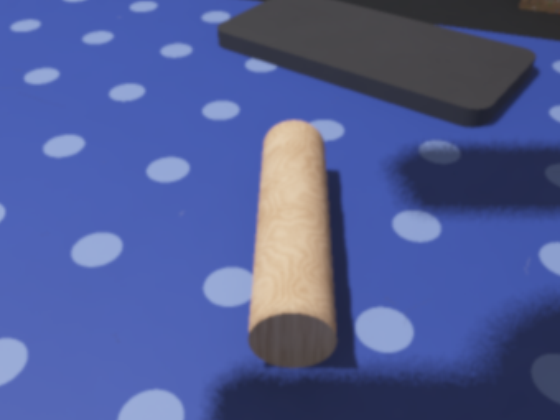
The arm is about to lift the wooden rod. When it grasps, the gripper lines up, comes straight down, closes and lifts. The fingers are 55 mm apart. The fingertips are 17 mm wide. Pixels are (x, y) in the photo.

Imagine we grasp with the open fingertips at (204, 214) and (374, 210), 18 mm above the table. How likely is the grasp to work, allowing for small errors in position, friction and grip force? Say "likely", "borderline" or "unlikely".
borderline
